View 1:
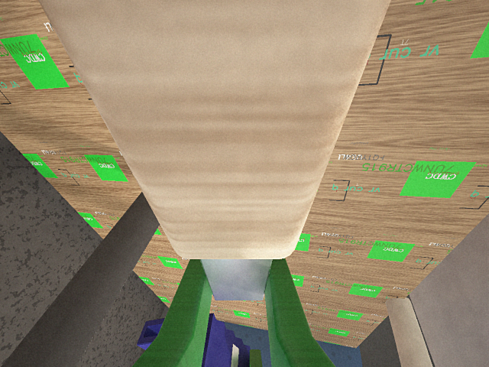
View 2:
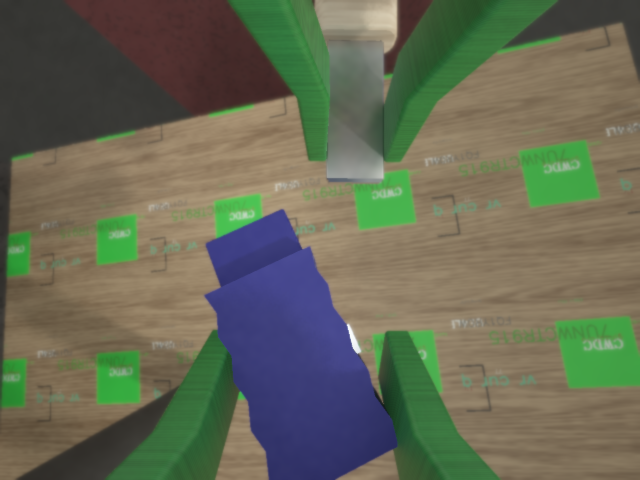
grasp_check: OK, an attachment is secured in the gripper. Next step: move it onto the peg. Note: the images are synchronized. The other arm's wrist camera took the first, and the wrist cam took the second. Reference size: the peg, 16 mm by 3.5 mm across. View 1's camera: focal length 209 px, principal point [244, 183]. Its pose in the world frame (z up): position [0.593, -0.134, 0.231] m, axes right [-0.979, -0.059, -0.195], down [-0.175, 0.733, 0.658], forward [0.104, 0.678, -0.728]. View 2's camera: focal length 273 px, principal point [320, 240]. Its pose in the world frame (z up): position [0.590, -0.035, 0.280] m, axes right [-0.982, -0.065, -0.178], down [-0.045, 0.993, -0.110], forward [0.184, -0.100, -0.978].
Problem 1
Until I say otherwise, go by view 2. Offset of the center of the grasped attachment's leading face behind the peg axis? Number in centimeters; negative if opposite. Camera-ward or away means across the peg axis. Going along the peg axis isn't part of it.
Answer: -0.62
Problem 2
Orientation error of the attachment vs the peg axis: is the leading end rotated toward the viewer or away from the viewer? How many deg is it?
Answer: Away, 15°
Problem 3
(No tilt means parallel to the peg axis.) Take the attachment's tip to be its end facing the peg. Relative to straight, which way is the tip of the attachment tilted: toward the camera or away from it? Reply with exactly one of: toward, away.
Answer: away
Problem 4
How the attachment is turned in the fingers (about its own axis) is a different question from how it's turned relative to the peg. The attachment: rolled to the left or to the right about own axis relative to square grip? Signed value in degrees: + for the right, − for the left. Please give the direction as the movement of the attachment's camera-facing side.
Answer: -3
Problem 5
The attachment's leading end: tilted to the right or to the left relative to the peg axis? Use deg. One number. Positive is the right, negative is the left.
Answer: -25
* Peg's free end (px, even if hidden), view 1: [239, 295]
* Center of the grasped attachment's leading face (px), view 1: [162, 329]
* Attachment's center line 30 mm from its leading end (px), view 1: [205, 358]
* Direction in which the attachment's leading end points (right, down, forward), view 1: [-0.43, -0.76, -0.49]
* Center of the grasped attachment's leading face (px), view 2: [248, 229]
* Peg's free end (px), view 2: [354, 183]
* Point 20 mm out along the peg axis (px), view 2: [354, 254]
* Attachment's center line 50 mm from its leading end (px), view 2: [335, 438]
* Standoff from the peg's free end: 1.39 cm
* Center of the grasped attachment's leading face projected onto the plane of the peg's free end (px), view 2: [249, 174]
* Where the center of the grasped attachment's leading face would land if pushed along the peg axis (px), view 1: [149, 321]
